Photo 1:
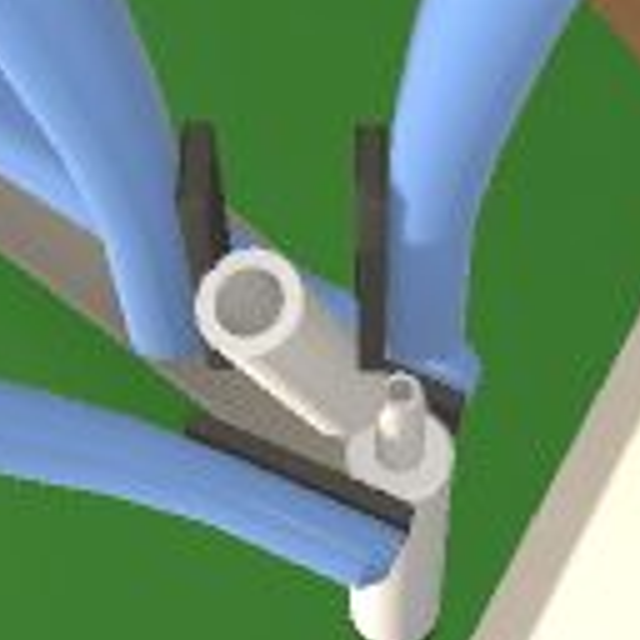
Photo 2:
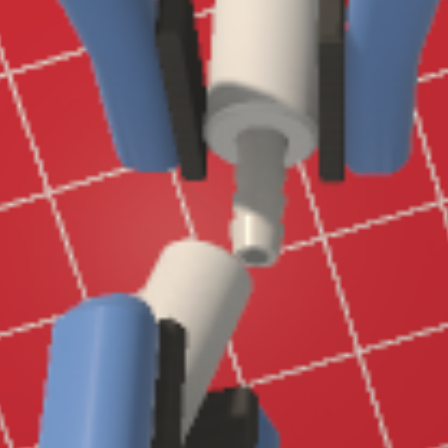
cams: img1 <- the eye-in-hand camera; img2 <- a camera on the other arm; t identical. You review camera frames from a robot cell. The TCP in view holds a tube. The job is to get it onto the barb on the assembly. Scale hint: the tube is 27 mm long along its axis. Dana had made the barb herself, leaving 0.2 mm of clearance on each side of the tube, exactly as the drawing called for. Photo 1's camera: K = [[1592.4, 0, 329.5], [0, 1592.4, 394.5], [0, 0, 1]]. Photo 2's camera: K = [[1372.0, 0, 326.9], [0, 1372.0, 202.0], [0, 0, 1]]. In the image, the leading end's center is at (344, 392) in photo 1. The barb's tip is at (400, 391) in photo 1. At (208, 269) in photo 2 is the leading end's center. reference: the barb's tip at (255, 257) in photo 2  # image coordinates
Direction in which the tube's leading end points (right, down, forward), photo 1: [0.26, 0.23, 0.94]
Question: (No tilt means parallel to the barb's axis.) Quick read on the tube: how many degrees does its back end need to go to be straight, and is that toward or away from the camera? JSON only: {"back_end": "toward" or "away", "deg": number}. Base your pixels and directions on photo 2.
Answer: {"back_end": "away", "deg": 6}
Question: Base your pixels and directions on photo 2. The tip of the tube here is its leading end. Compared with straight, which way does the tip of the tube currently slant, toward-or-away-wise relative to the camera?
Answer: Away from the camera
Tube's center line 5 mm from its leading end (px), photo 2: (185, 316)
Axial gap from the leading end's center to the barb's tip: 3 mm
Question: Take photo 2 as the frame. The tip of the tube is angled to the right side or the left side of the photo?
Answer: It is angled to the right side.
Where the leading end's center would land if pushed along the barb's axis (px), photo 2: (211, 234)
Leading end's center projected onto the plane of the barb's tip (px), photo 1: (345, 409)
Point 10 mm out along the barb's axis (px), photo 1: (401, 336)
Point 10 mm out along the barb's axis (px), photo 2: (250, 362)
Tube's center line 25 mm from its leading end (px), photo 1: (257, 309)
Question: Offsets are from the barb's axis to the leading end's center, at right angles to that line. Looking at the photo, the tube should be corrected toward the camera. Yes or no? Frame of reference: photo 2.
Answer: No
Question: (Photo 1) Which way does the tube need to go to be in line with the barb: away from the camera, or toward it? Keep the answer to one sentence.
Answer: It needs to go away from the camera.
